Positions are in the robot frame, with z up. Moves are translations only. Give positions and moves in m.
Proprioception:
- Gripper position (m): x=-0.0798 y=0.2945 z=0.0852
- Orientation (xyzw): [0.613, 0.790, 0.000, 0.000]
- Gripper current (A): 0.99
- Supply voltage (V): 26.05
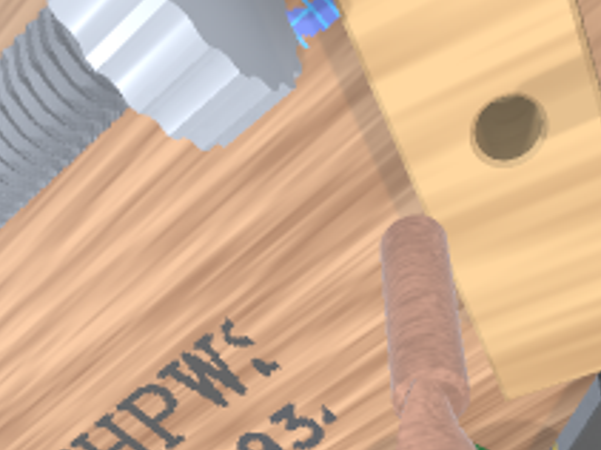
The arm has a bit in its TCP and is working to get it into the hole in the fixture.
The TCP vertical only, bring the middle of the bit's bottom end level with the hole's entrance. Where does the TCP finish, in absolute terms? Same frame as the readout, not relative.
x=-0.0798 y=0.2945 z=0.0676
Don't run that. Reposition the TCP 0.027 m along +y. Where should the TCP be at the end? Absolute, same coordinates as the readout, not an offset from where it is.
x=-0.0798 y=0.3215 z=0.0852
